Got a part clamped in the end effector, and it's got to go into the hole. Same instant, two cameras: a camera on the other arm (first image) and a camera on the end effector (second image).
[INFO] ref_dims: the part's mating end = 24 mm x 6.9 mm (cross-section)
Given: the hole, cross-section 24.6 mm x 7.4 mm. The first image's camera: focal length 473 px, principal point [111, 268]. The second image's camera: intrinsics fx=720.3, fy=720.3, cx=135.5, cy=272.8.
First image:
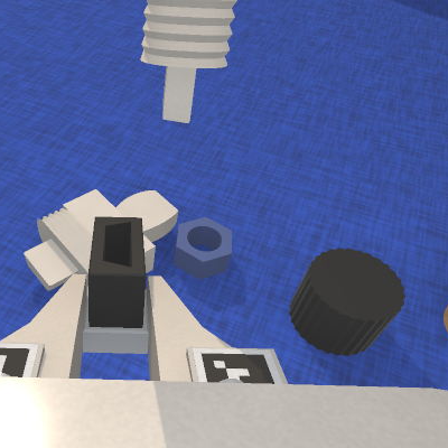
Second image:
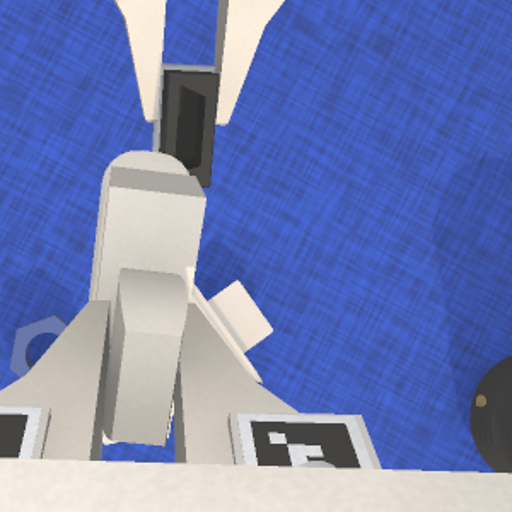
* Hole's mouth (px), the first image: [117, 242]
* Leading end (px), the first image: [175, 112]
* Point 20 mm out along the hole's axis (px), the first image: [119, 170]
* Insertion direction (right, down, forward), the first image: [-0.01, 0.84, 0.54]
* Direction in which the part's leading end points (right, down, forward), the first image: [-0.04, 0.85, 0.52]
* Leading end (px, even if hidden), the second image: [135, 243]
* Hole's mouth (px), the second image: [190, 131]
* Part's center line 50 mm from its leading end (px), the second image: [141, 320]
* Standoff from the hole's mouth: 27.7 mm
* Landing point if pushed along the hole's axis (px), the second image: [131, 218]
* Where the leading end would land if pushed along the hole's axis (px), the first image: [167, 203]

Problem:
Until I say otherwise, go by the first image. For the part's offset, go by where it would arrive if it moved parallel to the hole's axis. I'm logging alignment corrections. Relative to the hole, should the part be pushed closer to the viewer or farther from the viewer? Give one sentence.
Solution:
It should be pushed closer to the viewer.

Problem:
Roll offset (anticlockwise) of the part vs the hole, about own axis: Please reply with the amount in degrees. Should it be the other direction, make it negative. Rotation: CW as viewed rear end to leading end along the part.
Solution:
-4

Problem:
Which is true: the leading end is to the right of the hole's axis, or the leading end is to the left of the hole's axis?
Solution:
Right

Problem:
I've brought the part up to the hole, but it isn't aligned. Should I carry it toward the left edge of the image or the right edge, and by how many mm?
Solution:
The left edge, 13.4 mm

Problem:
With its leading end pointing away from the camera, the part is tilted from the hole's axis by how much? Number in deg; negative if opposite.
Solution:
-1

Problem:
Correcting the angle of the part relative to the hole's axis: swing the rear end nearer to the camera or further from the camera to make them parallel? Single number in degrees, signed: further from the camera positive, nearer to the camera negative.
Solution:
-1
